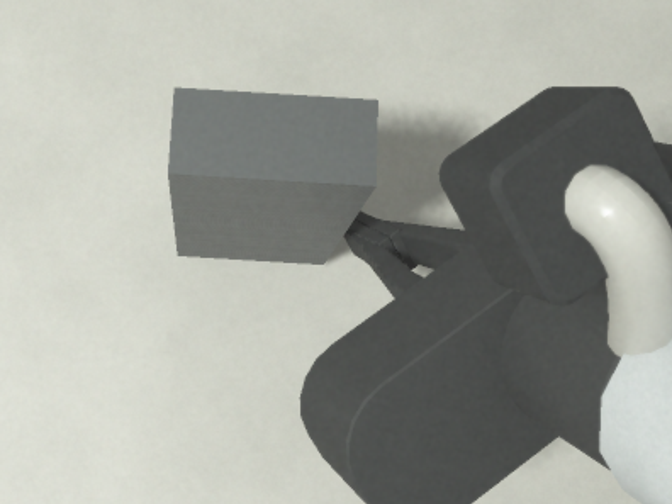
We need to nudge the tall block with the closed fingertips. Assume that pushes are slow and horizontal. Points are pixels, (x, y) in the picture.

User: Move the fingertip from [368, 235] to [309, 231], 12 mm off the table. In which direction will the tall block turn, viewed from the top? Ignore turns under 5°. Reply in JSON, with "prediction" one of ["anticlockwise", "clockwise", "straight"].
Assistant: {"prediction": "straight"}
